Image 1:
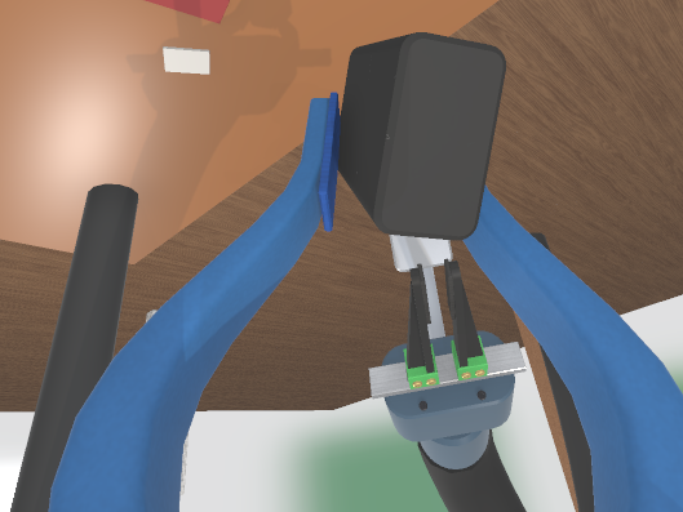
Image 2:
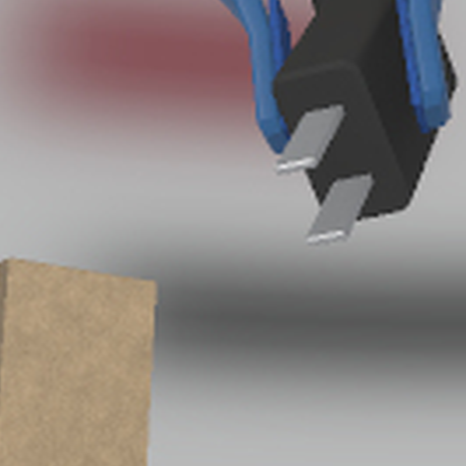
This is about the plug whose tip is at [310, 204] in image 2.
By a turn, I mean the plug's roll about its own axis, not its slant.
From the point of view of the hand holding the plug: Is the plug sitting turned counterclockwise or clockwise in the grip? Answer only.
Clockwise
